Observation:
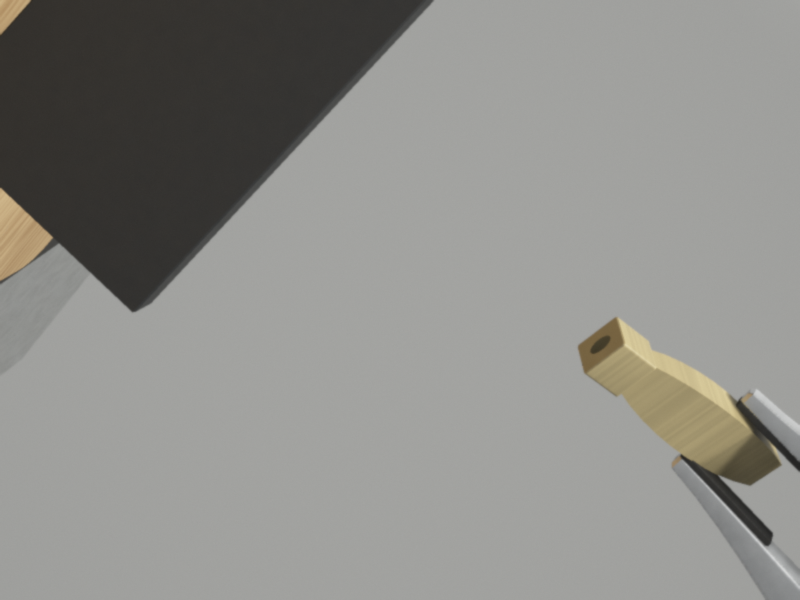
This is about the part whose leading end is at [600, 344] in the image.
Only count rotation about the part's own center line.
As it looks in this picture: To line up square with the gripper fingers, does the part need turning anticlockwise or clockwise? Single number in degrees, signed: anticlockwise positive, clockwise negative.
+11
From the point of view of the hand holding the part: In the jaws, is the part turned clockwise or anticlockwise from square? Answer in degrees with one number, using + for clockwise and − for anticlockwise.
-11
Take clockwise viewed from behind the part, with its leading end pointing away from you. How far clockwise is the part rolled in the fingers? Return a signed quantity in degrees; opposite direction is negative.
-11
